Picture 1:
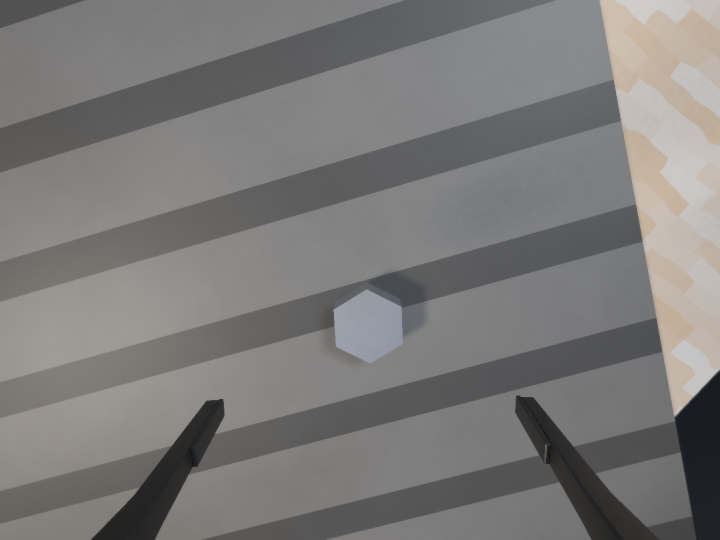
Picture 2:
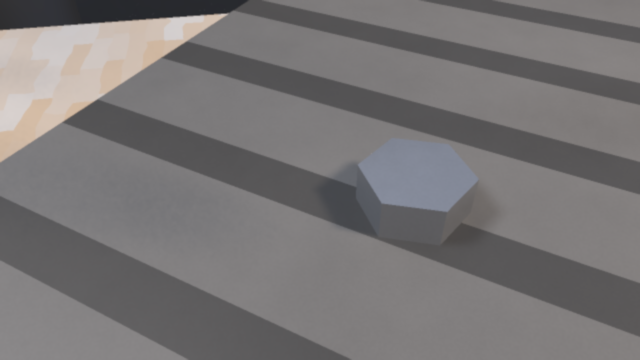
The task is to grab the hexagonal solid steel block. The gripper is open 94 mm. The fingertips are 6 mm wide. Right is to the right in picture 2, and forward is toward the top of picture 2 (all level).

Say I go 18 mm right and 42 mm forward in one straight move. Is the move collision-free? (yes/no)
yes
